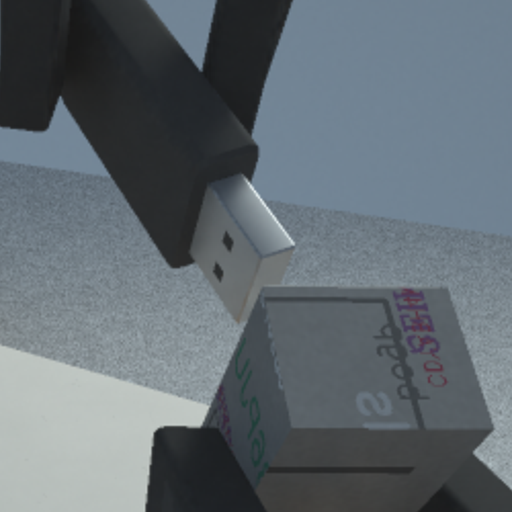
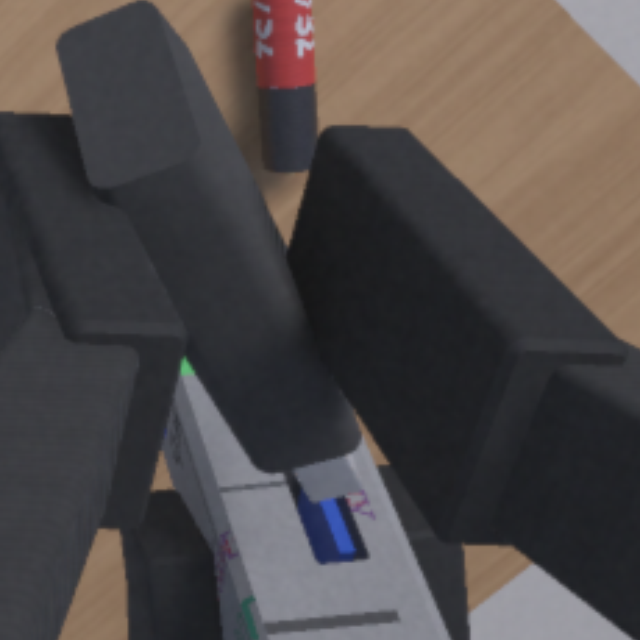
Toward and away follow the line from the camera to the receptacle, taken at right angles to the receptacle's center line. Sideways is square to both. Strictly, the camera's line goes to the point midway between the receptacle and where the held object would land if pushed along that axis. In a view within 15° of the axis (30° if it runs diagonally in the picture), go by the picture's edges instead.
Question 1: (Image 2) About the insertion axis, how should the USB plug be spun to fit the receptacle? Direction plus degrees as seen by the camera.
CCW 2°
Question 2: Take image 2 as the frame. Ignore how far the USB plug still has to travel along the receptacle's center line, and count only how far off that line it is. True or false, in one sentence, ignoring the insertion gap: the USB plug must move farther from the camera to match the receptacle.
True, it must move farther from the camera.
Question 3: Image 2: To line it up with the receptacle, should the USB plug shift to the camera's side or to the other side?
the other side
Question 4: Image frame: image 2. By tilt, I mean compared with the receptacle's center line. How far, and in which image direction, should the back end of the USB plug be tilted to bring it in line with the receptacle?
19° to the right
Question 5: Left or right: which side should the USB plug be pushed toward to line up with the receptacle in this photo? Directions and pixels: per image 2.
right
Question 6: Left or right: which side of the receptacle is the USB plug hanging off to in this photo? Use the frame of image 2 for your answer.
left
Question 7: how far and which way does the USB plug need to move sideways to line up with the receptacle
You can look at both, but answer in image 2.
1.5 mm right
